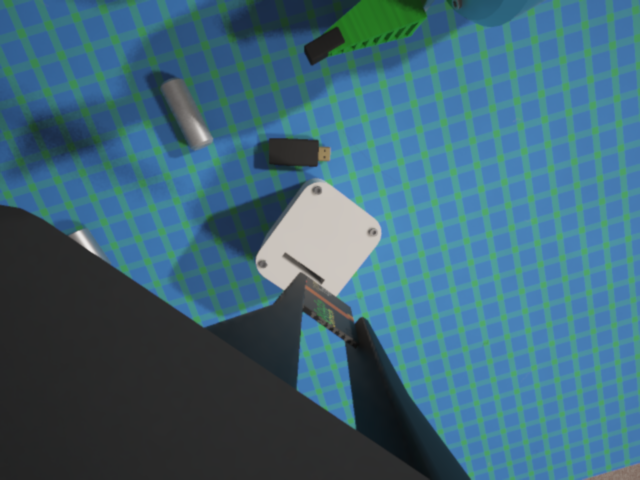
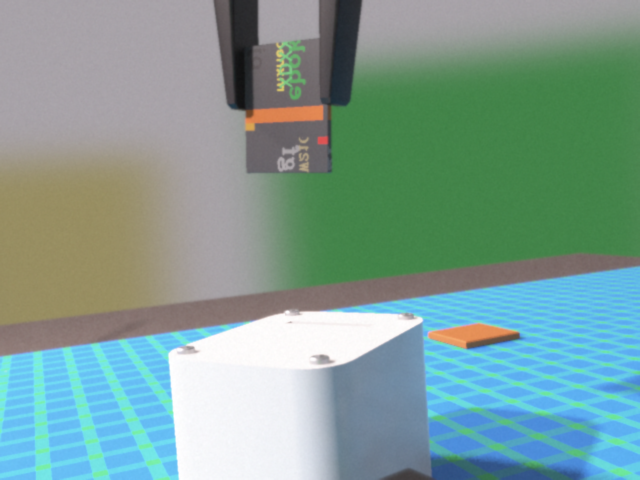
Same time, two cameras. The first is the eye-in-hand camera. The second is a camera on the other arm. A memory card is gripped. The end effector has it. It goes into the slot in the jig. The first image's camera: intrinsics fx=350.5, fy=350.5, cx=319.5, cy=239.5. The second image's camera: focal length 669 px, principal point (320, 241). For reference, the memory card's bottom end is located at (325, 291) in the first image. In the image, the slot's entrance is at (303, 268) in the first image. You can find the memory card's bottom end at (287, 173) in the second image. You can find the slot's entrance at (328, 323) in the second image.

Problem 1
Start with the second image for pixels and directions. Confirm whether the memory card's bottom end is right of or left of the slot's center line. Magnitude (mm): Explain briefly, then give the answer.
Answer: Leading end at (287, 173), slot at (328, 323)
Gap along the axis ≈ 39.6 mm
Pushed straight in, it lands at (298, 328)
Its miss has a component of 30.2 px left
Scale that way ≈ 3.87 px/mm
Offset = 30.2 / 3.87 = 7.8 mm
Answer: Left, 7.8 mm
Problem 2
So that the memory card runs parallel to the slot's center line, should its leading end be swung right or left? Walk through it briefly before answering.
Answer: Leading end at (287, 173)
30 mm back along its center line: (286, 50)
If it were straight, that would be at (279, 52)
The difference has a component of 7.5 px right
At about 4.04 px/mm, that's 7.5 / 4.04 = 1.9 mm
Its rear end leans asin(1.9 / 30) = 4° that way, so its leading end points left
Answer: Right
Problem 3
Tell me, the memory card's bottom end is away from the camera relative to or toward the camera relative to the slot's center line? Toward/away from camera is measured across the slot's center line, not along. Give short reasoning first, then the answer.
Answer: The second image: leading end at (287, 173), slot at (328, 323)
The first image: leading end at (325, 291), slot at (303, 268)
Let g be the gap along the axis, d the offset away from the second image's camera, and s the offset to the right in the second image
s ≈ -7.8 mm
In the second image it looks 38.2 mm out along the axis: 0.98 g + 0.19 d = 38.2
In the first image it looks 9.6 mm out along the axis: 0.3 g + 0.95 d - 0.14 s = 9.6
Solving: g = 39.7 mm, d = -3.6 mm
Answer: Toward
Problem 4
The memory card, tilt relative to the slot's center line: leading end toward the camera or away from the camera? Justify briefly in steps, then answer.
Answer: If it were straight, the memory card would be seen about 92° from end-on
It's seen about 90° from end-on
Its rear end leans 92 - 90 = 2° toward the camera, so its leading end points away from the camera
Answer: Away
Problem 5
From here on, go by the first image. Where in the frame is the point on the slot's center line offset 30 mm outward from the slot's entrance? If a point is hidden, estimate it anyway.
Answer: (304, 289)
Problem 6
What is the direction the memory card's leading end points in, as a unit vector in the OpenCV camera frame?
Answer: [0.00, -0.18, 0.98]
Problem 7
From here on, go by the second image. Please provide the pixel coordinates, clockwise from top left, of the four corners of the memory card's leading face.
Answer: (246, 173), (251, 173), (331, 172), (327, 172)
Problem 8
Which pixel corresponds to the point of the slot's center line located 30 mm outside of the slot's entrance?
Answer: (320, 208)
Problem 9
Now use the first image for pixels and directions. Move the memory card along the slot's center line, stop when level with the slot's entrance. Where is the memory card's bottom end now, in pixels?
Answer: (319, 263)
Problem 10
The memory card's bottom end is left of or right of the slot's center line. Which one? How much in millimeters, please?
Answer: Right, 8.4 mm
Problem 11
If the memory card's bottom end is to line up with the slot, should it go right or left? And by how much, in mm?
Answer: Left, 8.4 mm
